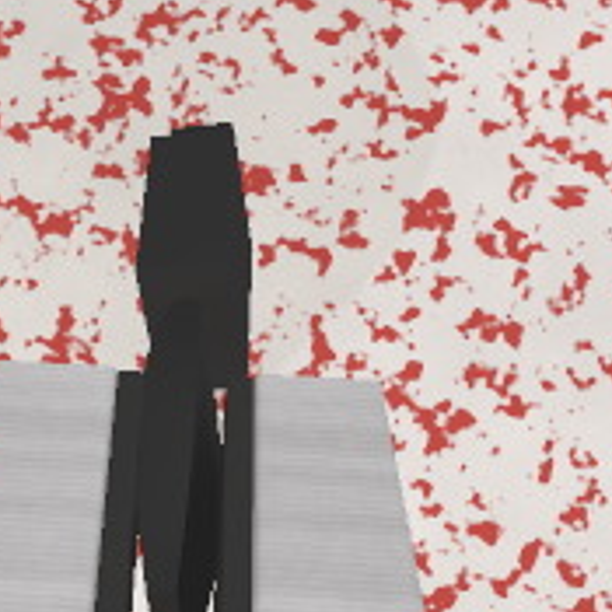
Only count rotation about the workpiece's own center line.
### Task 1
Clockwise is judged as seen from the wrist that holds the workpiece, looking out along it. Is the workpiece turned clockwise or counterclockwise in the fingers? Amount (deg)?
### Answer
10.8° counterclockwise
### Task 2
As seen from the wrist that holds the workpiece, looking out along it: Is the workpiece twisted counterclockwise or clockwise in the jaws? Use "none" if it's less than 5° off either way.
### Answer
Counterclockwise
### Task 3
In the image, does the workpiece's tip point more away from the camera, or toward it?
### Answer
Away
